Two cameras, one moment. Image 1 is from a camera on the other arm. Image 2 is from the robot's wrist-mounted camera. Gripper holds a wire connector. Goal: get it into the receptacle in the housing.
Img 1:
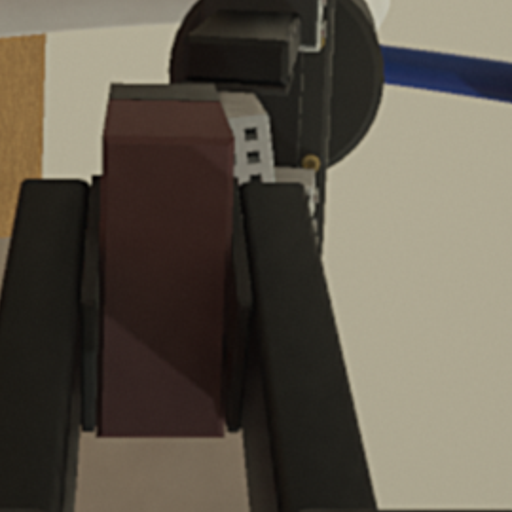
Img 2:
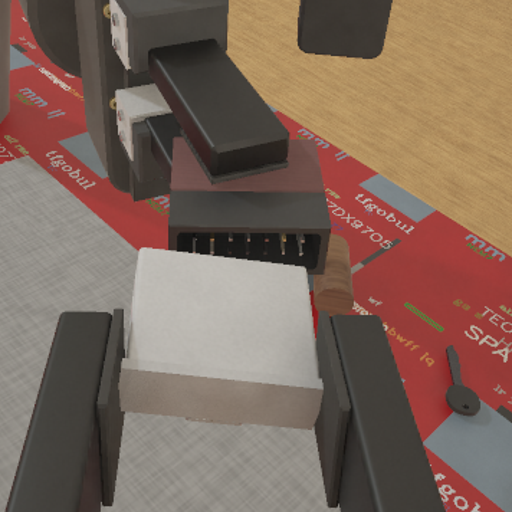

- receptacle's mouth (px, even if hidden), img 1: [158, 203]
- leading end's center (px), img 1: [246, 205]
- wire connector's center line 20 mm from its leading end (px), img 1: [235, 175]
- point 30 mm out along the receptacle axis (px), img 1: [155, 153]
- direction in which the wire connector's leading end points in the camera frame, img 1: [0.05, 0.10, -0.99]
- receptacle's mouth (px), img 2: [248, 251]
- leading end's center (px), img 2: [219, 275]
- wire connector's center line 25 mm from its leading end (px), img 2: [220, 383]
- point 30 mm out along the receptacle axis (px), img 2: [254, 355]
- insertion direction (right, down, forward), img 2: [-0.01, -0.61, 0.80]
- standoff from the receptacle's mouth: 23.9 mm
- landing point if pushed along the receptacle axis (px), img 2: [218, 197]
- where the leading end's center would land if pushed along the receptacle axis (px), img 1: [263, 251]
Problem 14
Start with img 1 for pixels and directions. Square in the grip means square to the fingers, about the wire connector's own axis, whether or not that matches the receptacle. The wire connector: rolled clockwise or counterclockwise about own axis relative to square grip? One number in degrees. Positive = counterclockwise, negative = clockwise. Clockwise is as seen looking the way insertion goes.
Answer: -8
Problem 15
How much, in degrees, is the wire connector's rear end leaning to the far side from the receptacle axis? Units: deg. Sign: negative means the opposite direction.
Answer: 0
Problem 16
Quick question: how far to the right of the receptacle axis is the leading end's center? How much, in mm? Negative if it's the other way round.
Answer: 14.0
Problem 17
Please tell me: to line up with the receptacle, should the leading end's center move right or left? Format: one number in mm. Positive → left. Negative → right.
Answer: 14.0
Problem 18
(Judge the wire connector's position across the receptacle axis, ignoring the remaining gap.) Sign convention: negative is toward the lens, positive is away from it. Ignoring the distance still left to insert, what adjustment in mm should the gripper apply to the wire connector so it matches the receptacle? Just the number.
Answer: -11.1
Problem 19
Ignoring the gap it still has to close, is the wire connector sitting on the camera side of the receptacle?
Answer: No
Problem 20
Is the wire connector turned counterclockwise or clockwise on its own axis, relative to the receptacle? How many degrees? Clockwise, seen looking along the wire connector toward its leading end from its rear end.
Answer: clockwise, 8°
